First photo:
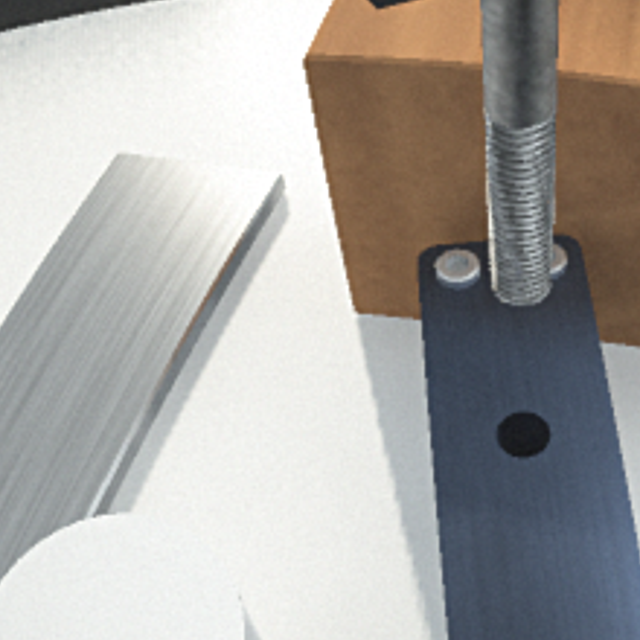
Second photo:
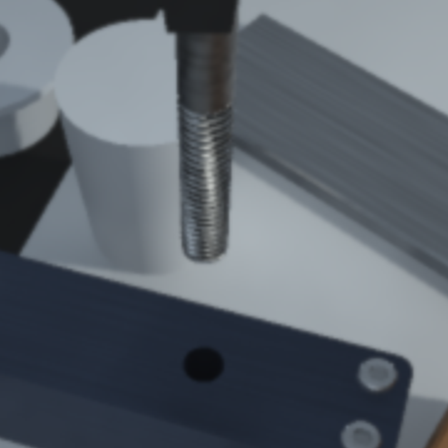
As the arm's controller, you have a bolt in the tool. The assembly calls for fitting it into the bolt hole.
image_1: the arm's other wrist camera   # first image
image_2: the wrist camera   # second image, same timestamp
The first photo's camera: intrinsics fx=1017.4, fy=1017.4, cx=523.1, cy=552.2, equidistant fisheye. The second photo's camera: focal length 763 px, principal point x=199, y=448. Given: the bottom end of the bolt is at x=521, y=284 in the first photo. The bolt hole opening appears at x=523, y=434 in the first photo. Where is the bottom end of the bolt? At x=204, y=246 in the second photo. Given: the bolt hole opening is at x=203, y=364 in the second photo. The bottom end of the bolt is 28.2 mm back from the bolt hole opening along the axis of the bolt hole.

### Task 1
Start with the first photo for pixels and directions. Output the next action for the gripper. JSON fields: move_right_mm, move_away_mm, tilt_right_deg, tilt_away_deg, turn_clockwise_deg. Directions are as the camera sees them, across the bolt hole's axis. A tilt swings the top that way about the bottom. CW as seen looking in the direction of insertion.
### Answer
{"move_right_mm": 0.2, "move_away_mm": 0.1, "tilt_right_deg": 0, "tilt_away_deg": 0, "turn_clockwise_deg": 0}
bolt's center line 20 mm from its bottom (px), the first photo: x=520, y=132
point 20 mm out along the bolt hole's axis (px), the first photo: x=523, y=334
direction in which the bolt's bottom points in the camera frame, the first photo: [0.00, 0.43, 0.90]
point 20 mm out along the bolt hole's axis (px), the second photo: x=204, y=287
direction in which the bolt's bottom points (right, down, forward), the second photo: [0.00, 0.43, 0.90]
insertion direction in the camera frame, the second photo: [0.00, 0.43, 0.90]
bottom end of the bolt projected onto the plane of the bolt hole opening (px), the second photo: x=203, y=363
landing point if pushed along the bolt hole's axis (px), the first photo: x=522, y=435

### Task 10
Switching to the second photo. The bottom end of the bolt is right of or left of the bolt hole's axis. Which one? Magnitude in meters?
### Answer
0.0000 m

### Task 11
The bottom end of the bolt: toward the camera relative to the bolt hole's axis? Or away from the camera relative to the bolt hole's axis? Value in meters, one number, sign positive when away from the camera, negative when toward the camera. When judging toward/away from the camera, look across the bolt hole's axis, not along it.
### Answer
0.0002

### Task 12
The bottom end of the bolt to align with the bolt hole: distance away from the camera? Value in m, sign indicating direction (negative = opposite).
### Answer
-0.0002
